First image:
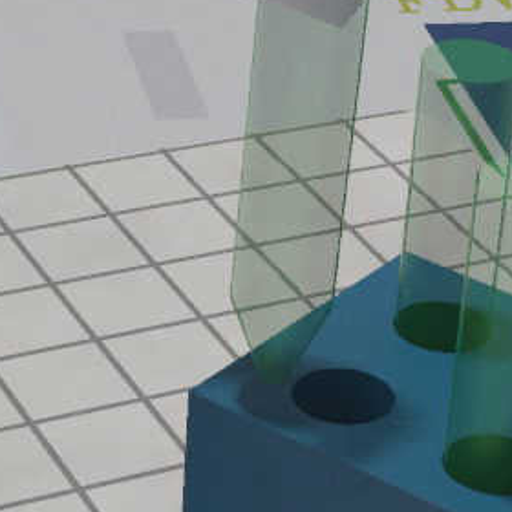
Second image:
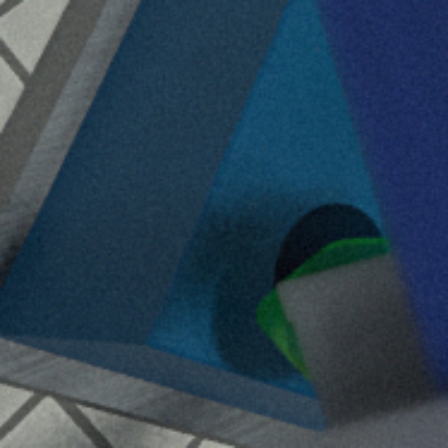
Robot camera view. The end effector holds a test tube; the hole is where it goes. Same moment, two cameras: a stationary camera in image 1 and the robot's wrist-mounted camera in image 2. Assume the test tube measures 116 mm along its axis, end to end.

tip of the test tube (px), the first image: [273, 377]
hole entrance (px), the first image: [343, 395]
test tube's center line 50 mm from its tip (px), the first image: [296, 160]
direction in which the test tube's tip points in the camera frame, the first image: [-0.11, 0.86, 0.50]
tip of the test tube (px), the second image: [271, 312]
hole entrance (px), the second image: [332, 270]
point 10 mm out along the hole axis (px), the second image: [370, 270]
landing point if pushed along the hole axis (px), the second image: [254, 311]
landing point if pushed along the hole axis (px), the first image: [271, 396]
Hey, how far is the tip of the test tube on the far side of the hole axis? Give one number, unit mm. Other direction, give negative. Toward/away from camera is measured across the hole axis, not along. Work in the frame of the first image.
-2.3
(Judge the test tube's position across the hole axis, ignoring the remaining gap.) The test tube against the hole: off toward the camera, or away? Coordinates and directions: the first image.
toward the camera
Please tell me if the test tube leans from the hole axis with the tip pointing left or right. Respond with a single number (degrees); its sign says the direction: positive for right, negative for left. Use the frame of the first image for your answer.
-2
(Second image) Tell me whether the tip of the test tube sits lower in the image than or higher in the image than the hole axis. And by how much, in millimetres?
lower, 6.7 mm
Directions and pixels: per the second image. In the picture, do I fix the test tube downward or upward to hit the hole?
Fix it upward in the picture.
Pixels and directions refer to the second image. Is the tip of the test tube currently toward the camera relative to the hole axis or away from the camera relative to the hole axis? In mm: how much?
toward, 13.2 mm
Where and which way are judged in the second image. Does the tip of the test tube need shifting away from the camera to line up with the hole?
yes
